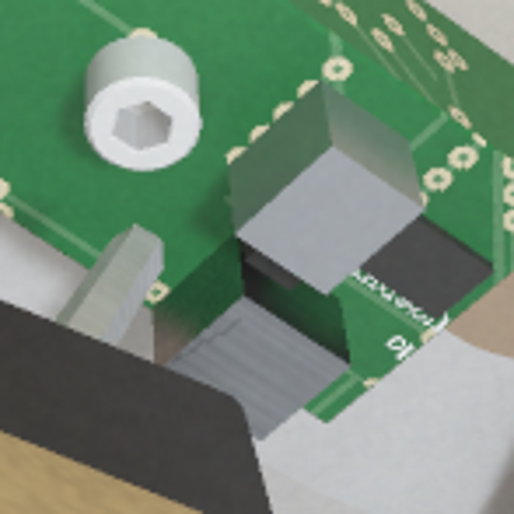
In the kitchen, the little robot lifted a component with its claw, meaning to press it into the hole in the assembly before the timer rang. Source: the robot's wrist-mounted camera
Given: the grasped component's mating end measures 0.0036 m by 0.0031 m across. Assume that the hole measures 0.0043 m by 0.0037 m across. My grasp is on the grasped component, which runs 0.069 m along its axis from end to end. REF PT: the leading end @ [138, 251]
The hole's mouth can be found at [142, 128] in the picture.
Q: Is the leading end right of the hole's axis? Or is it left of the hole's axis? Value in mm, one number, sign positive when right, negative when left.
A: 0
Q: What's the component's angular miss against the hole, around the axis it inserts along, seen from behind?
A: 16 degrees counterclockwise
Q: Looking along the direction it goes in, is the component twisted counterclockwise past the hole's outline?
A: Yes.
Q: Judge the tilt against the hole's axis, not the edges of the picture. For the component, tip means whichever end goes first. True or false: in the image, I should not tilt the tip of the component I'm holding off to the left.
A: False
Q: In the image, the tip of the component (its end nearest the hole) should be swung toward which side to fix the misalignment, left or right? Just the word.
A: left
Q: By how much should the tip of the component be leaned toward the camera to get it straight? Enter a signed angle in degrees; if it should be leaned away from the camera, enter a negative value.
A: 23°
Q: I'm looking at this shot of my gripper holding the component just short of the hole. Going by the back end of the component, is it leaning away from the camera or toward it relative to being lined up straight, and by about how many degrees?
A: Toward the camera, 23°
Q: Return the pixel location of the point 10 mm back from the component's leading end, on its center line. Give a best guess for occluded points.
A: [102, 307]
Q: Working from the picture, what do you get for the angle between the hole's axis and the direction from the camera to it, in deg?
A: 38
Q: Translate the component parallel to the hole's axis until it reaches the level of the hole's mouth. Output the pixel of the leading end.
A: [135, 122]
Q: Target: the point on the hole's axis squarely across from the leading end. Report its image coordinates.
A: [146, 257]
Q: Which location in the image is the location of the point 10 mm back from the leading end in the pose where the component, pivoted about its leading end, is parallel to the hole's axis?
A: [141, 370]
